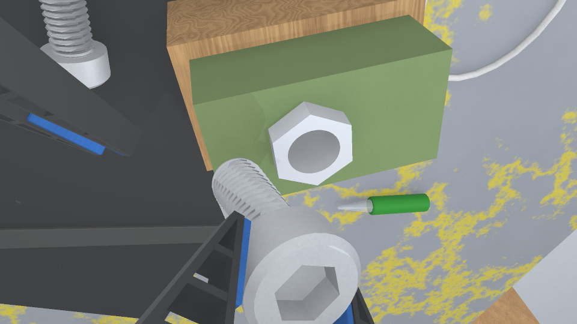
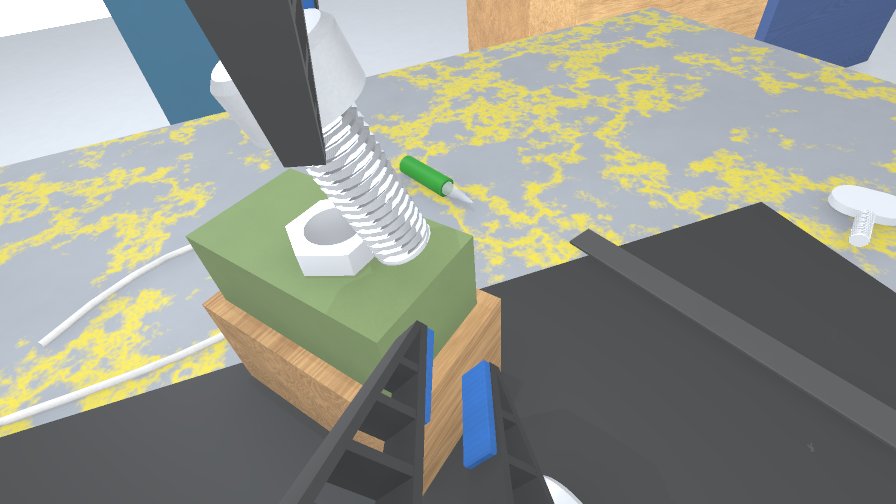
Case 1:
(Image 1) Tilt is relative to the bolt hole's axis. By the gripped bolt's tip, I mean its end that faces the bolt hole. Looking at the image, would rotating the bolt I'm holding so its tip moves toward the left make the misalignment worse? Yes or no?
Yes
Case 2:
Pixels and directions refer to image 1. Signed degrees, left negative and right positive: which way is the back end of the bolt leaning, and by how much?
+12°
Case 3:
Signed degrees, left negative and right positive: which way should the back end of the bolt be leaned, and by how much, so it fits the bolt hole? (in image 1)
-12°
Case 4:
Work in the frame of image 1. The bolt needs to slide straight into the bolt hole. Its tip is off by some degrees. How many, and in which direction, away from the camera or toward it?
13 degrees, away from the camera.
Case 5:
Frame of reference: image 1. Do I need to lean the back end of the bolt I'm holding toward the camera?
No.
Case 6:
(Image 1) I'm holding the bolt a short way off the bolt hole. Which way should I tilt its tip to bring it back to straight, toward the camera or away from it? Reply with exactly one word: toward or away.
toward
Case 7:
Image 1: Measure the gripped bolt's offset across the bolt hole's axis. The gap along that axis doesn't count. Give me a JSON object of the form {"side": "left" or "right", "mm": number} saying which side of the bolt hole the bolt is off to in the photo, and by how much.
{"side": "left", "mm": 32}
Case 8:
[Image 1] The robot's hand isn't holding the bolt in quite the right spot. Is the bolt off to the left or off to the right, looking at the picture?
It's off to the left.
